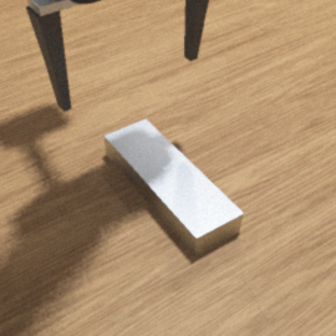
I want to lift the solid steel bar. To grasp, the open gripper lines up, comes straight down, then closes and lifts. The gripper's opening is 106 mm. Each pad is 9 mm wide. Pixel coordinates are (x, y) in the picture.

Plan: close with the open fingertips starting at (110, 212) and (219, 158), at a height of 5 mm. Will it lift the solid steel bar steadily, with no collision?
Yes
